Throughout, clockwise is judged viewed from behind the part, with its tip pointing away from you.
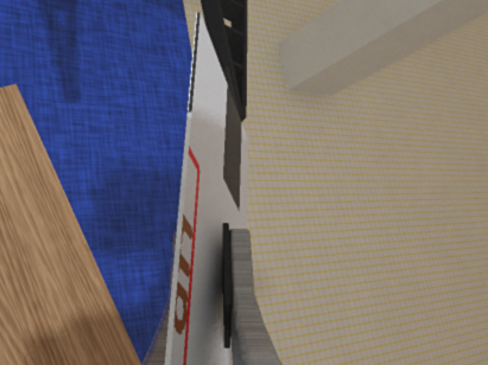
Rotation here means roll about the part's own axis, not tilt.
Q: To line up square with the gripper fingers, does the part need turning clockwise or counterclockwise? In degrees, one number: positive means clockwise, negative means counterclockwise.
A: +14
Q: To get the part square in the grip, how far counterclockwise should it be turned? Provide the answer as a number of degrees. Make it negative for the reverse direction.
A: -14
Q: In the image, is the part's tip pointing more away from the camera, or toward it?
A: Away
